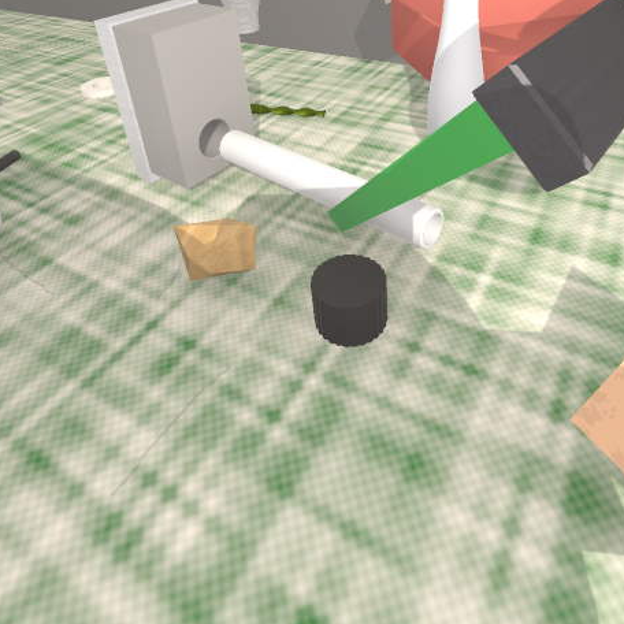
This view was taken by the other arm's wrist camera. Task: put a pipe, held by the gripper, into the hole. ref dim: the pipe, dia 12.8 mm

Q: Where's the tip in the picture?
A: (232, 145)
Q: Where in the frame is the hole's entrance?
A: (215, 138)
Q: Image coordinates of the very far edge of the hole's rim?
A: (229, 143)
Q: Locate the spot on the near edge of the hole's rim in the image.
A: (201, 133)
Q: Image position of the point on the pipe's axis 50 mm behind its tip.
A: (326, 184)
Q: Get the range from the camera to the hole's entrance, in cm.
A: 21.0 cm
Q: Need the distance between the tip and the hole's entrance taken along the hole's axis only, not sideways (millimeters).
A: 5 mm
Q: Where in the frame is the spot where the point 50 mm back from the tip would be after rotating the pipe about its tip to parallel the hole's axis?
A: (332, 181)
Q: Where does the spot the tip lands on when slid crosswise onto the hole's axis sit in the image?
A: (223, 141)
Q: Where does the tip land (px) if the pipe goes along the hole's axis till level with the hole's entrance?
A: (225, 142)
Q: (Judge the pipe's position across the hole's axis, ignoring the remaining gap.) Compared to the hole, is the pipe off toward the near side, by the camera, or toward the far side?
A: Toward the far side, 5 mm.
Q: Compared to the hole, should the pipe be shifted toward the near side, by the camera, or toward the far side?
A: Toward the near side, 5 mm.
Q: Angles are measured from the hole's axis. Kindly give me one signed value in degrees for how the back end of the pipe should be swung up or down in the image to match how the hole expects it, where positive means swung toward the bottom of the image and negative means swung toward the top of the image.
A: -2°
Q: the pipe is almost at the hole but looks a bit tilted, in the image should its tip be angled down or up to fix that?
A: its tip should be angled down.
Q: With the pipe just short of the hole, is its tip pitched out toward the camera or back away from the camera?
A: Back away from the camera
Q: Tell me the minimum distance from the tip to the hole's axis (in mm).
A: 5 mm
